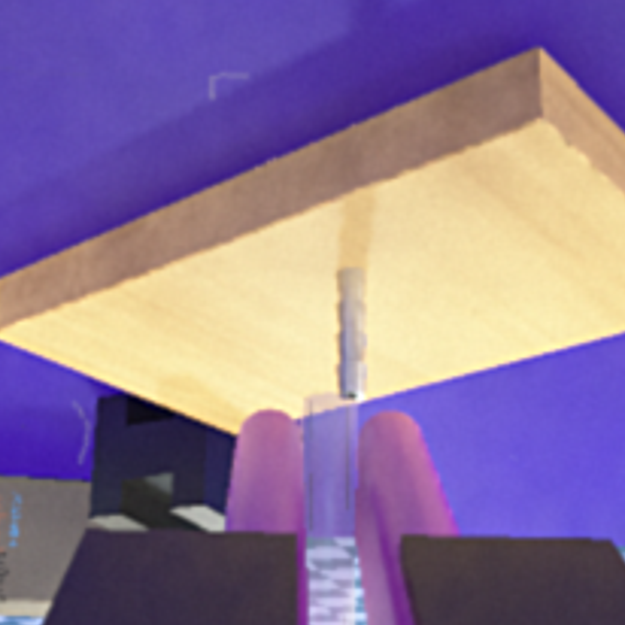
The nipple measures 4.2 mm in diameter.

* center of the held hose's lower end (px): (329, 400)
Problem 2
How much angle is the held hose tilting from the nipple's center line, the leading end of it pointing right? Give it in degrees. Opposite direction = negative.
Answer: 0
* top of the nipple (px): (351, 396)
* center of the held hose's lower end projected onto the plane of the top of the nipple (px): (329, 399)
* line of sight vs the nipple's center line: 69 degrees
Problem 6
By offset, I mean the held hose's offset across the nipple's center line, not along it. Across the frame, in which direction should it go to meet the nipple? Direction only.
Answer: right
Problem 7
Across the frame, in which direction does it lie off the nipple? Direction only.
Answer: left
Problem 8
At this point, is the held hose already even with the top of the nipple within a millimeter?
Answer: yes
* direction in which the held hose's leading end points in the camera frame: [0.02, -0.95, 0.31]
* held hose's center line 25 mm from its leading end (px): (327, 592)
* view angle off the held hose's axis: 69 degrees
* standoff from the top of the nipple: 0 mm
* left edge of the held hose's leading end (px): (302, 400)
